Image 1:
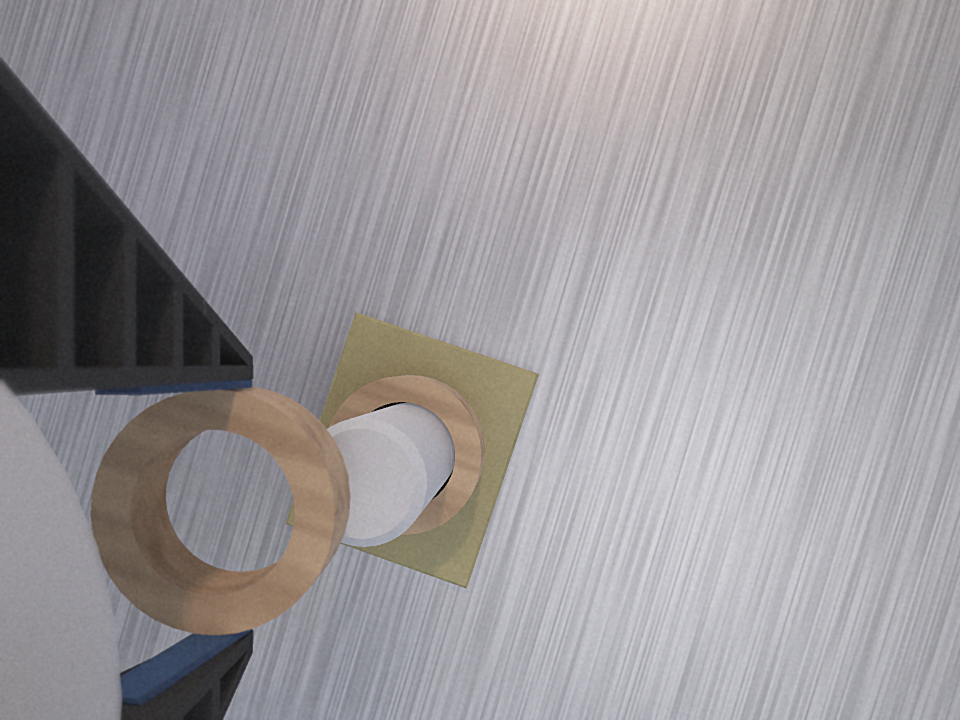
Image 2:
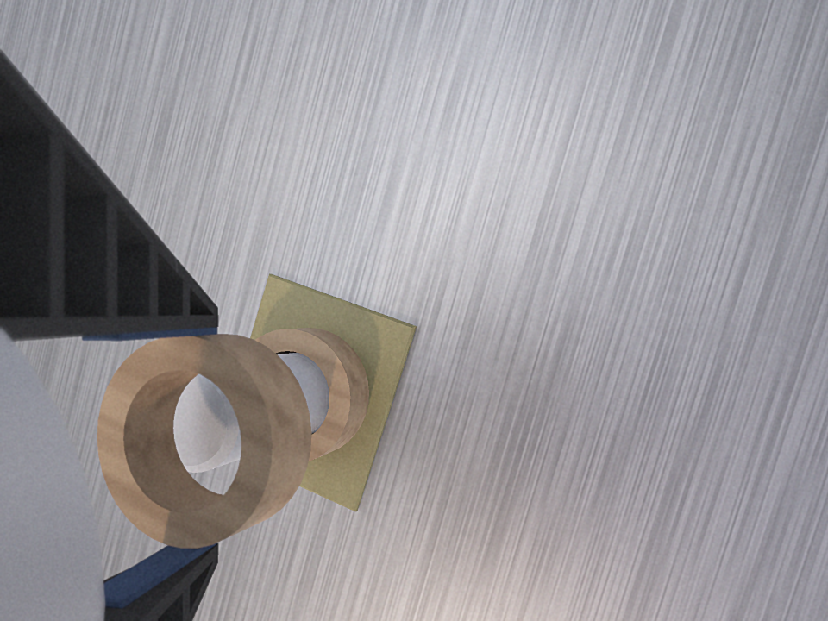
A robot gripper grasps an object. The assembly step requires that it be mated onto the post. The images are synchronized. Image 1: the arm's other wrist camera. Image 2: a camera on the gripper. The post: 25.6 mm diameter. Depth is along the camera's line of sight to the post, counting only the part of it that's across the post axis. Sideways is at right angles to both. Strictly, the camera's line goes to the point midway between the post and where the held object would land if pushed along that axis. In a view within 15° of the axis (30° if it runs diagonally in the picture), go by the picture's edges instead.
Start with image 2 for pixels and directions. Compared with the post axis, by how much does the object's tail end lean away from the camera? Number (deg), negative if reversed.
2
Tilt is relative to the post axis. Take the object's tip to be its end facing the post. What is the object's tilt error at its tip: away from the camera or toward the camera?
The tip is off by 2° toward the camera.
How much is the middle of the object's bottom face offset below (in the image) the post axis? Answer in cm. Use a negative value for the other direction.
0.44
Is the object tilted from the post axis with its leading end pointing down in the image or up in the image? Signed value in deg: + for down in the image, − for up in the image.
1
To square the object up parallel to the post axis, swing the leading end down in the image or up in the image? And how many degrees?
1° up
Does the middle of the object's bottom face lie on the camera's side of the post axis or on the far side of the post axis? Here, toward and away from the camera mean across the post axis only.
Camera's side
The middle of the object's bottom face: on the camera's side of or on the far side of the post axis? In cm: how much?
1.89 cm to the camera's side
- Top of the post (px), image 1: [360, 483]
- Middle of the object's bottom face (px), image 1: [240, 496]
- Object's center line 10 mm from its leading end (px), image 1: [222, 506]
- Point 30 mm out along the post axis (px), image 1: [322, 510]
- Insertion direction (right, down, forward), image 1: [0.07, 0.00, 1.00]
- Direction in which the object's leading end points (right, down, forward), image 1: [0.03, -0.01, 1.00]
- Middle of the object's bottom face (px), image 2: [226, 430]
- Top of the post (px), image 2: [187, 419]
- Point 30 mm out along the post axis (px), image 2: [95, 441]
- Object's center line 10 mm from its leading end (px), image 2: [196, 437]
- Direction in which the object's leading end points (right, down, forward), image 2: [0.35, 0.01, 0.93]
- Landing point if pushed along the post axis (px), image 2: [260, 421]
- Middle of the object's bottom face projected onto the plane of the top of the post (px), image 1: [264, 485]
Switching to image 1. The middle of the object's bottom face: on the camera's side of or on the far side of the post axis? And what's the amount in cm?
1.73 cm to the far side
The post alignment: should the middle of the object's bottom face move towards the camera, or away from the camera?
Towards
